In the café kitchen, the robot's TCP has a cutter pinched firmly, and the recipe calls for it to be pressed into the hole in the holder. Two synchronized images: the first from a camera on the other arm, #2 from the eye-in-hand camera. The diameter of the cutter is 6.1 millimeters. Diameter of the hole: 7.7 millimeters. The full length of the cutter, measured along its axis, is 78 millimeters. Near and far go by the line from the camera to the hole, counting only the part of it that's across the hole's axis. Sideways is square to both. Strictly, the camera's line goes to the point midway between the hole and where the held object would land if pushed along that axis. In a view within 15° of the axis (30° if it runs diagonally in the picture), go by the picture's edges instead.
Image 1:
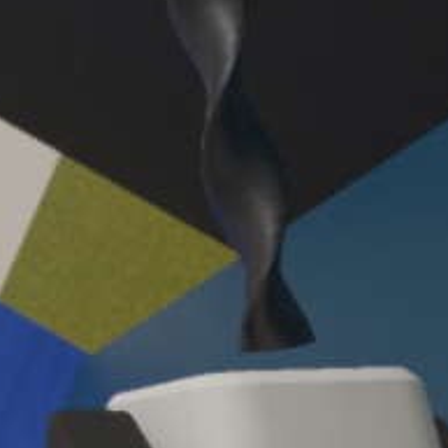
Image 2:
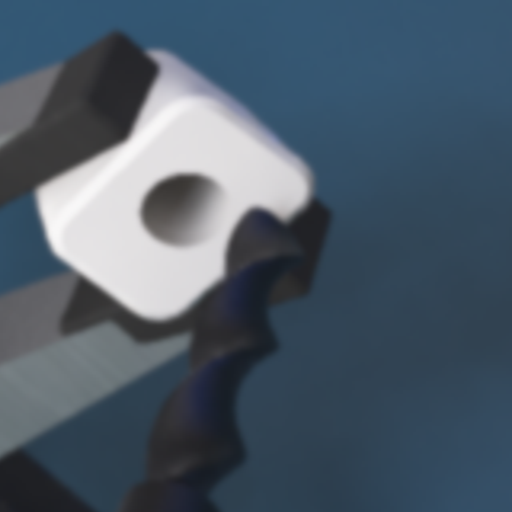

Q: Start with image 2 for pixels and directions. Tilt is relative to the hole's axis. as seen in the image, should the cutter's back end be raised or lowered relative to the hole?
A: it should be raised.

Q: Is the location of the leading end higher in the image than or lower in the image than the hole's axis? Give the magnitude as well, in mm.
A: Lower, 0.3 mm

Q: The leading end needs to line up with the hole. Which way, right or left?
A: Left

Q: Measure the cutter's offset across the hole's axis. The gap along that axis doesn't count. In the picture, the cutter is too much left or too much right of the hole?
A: Too much right

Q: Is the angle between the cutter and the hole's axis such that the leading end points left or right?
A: Right

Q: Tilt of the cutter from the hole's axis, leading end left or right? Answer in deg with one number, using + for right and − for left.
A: 19
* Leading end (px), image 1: (277, 345)
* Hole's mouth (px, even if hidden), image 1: (239, 384)
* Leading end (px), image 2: (272, 232)
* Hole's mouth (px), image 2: (184, 210)
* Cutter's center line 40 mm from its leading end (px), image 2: (182, 489)
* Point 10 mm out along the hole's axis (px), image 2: (208, 246)
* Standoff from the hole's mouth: 3.2 mm
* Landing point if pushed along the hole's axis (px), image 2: (262, 220)
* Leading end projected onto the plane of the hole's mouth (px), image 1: (286, 386)
